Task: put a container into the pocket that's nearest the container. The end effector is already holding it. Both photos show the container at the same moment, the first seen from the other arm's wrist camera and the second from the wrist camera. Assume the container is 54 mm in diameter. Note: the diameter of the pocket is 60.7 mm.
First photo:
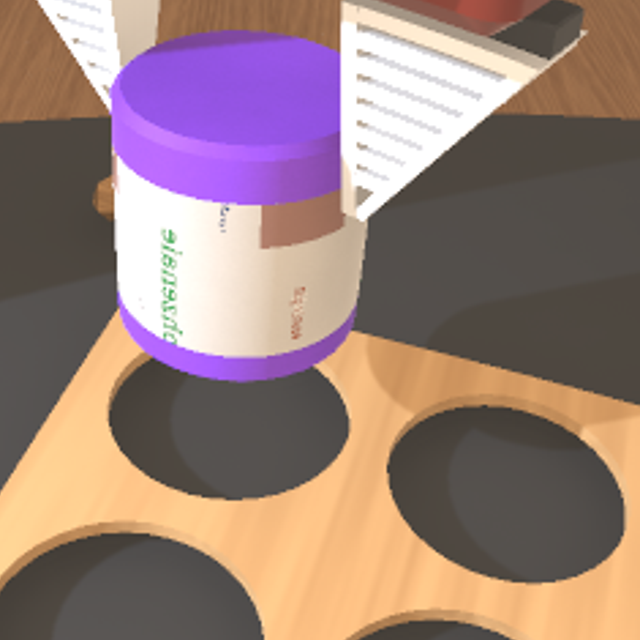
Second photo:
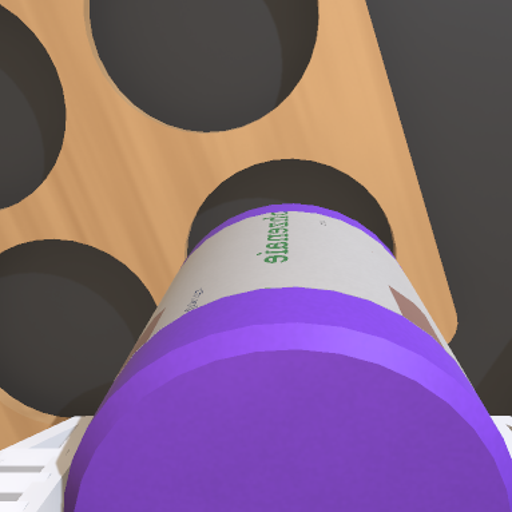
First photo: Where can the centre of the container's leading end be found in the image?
(237, 307)
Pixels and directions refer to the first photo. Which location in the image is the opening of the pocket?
(229, 407)
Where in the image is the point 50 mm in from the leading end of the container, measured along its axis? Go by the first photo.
(245, 115)
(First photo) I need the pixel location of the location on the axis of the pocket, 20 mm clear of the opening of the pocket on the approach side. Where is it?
(232, 346)
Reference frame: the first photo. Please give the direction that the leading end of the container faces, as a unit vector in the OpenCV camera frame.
[0.00, 0.68, 0.73]
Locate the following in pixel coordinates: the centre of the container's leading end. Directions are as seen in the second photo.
(290, 317)
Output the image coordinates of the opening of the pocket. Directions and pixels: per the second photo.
(290, 264)
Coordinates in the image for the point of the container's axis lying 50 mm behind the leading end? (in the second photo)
(291, 495)
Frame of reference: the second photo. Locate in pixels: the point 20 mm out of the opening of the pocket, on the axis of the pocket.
(290, 292)
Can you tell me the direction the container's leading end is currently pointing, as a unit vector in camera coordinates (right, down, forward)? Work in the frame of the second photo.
[0.01, -0.21, 0.98]
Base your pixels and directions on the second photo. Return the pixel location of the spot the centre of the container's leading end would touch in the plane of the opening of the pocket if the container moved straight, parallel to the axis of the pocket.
(290, 267)
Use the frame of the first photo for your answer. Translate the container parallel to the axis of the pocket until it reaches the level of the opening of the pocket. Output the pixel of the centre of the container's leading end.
(232, 404)
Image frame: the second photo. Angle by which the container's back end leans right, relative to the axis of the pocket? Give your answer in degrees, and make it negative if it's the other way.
0
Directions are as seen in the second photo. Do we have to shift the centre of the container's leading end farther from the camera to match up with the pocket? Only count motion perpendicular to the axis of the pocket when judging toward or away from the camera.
no
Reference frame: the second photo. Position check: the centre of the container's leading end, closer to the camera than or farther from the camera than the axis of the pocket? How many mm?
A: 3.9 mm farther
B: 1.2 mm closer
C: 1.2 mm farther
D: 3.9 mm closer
C
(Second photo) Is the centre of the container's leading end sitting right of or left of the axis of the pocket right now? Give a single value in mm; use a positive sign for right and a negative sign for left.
0.0
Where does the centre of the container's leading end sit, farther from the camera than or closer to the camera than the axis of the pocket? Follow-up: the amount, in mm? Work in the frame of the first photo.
farther, 1.0 mm
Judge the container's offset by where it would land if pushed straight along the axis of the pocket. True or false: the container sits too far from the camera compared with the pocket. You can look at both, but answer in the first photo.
True
